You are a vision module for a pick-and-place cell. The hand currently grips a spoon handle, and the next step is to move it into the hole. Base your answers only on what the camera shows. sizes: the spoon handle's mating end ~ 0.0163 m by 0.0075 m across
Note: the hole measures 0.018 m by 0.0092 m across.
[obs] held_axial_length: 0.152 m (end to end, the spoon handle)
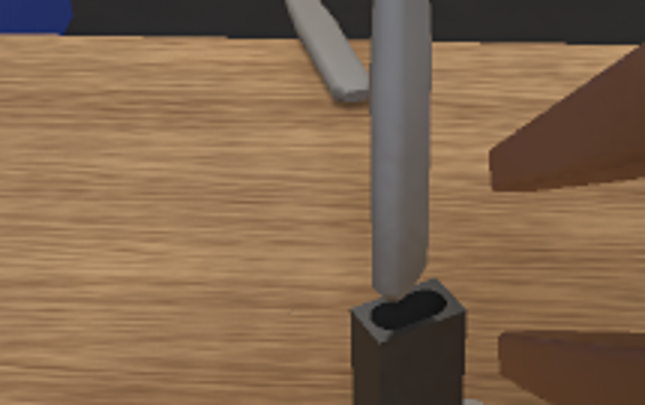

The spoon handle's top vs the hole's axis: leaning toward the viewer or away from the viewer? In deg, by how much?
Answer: 0.1° toward

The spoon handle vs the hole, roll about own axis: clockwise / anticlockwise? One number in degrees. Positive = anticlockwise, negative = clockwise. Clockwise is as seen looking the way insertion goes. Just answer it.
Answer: 29.7

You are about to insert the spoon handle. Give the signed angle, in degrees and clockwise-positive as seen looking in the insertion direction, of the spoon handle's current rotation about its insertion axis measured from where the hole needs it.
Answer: -29.7°
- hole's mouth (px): (408, 309)
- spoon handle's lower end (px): (400, 287)
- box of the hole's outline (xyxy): [369, 289, 446, 329]
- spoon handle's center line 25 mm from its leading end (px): (400, 193)
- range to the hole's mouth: 29.2 cm
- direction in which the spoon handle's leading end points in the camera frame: [0.01, 0.79, 0.61]
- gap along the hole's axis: 7.0 mm
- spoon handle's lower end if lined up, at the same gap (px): (408, 284)
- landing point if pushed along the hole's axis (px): (400, 312)
